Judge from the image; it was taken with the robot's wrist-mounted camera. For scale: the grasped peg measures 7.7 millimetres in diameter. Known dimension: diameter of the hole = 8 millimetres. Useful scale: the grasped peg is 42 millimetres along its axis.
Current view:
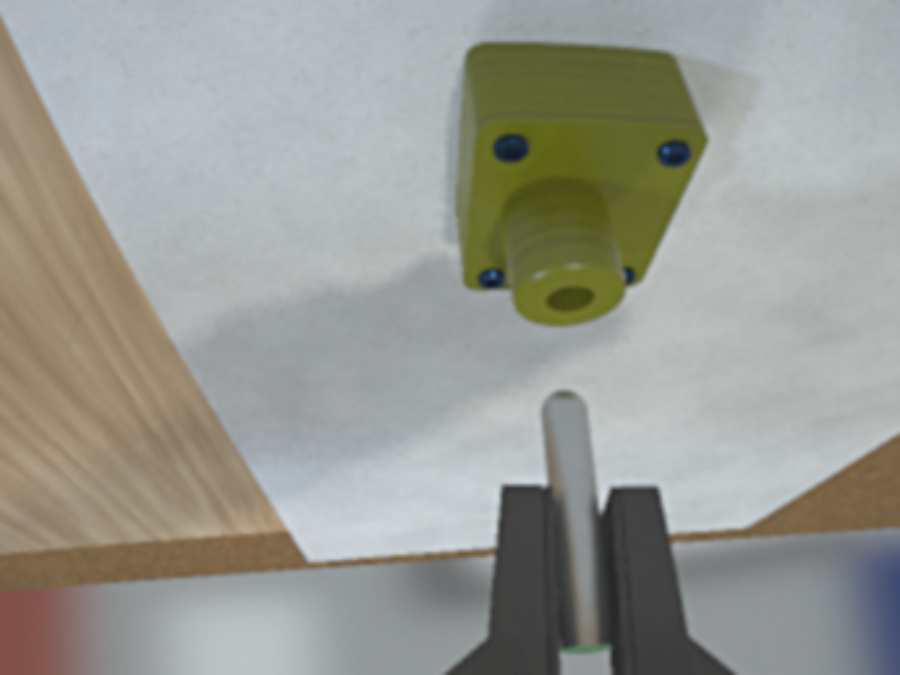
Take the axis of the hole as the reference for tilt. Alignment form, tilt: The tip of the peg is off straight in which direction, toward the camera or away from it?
The tip is off straight by 5° away from the camera.
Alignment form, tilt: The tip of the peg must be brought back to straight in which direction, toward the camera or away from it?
The tip must be brought back 5° toward the camera.
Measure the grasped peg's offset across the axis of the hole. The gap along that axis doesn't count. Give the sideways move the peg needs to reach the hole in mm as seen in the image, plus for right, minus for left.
+3.8 mm
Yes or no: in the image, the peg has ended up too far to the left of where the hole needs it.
Yes
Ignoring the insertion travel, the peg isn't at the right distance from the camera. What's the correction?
Bring it closer to the camera.
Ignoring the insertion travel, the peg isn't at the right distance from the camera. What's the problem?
It's too far from the camera.
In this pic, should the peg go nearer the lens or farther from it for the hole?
Nearer
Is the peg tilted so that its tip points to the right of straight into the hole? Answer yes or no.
yes
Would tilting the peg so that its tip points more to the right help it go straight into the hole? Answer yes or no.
no
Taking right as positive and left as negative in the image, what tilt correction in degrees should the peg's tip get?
-2°
